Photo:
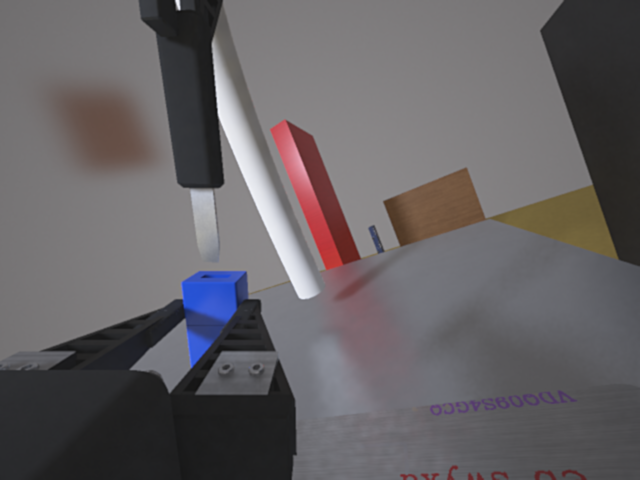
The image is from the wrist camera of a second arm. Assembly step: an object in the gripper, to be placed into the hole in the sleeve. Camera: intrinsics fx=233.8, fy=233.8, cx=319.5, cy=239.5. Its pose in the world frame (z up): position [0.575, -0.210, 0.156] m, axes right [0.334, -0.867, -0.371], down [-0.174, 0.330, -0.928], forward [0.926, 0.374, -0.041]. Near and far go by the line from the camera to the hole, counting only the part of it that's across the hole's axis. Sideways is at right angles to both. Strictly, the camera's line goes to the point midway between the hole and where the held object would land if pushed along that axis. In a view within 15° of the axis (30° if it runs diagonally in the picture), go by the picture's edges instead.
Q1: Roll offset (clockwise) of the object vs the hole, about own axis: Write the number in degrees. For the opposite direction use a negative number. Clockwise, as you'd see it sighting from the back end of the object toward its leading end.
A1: 6

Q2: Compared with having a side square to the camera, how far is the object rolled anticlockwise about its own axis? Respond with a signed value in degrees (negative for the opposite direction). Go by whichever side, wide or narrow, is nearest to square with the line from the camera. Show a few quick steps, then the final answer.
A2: Across its leading end, its midline runs from (203, 261) to (218, 262)
Square to the camera, that would run from (202, 263) to (219, 260)
So it's rolled about 33° clockwise
=> -33

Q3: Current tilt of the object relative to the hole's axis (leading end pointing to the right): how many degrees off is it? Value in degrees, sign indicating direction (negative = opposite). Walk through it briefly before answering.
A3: Leading end at (210, 261)
50 mm back along its center line: (197, 148)
If it were straight, that would be at (200, 150)
The difference has a component of 3.0 px to the left
At about 2.66 px/mm, that's 3.0 / 2.66 = 1.1 mm
Its back end leans asin(1.1 / 50) = 1° that way, so its leading end points to the right
=> 1

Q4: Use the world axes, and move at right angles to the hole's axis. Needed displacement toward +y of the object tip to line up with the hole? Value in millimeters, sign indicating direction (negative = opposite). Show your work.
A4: Move to the right ≈ 1.8 mm, along [0.71, -0.65, -0.28]
Move away from the viewer ≈ 3.2 mm, along [0.71, 0.65, 0.28]
y: 1.8 × -0.65 + 3.2 × 0.65 = 0.9 mm
=> 0.9

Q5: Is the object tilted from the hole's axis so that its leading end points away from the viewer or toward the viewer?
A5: Away

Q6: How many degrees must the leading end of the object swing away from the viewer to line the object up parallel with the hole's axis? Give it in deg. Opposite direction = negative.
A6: -5

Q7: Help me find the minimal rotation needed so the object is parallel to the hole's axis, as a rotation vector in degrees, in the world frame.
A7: [-3, 4, 2]

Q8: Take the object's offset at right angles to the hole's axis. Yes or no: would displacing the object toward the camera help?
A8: No

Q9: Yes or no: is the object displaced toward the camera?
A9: Yes

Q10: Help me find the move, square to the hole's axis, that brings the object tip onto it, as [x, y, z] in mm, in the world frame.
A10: [3.6, 0.9, 0.4]

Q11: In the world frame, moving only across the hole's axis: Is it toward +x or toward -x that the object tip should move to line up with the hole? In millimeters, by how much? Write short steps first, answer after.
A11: Move to the right ≈ 1.8 mm, along [0.71, -0.65, -0.28]
Move away from the viewer ≈ 3.2 mm, along [0.71, 0.65, 0.28]
x: 1.8 × 0.71 + 3.2 × 0.71 = 3.6 mm
=> +x, 3.6 mm
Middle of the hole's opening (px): (216, 276)
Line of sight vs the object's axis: 71°
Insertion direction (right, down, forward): [0.00, 0.98, 0.18]
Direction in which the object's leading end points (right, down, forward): [-0.02, 0.96, 0.27]
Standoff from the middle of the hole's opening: 8.4 mm
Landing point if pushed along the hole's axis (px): (212, 278)
